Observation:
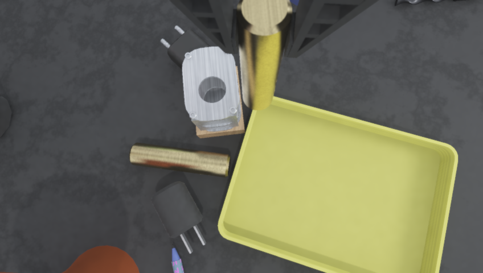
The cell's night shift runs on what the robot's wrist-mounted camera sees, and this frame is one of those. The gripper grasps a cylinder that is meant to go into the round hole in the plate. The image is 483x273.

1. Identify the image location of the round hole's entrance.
(212, 89)

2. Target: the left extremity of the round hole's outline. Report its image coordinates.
(198, 92)

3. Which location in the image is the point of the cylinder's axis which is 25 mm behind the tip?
(258, 81)

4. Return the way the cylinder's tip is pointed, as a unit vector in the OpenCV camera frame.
[0.04, 0.23, 0.97]

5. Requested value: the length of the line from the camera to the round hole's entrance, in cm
19.9 cm

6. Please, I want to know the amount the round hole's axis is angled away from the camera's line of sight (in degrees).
22

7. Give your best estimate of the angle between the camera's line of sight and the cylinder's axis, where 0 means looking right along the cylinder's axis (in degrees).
22

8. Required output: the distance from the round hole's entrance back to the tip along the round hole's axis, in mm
11.0

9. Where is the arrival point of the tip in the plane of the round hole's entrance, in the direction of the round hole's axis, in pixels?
(257, 102)

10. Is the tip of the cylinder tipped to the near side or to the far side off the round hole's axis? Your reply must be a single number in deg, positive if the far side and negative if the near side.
-3

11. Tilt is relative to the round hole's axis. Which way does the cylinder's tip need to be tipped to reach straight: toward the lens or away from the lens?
Away from the lens, by 3°.

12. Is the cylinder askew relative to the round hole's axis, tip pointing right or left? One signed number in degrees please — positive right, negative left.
-1

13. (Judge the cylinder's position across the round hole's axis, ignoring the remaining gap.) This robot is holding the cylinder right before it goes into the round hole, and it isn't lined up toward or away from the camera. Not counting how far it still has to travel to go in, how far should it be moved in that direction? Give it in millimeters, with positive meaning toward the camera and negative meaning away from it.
-16.4 mm

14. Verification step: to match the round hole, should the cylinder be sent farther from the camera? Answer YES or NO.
YES
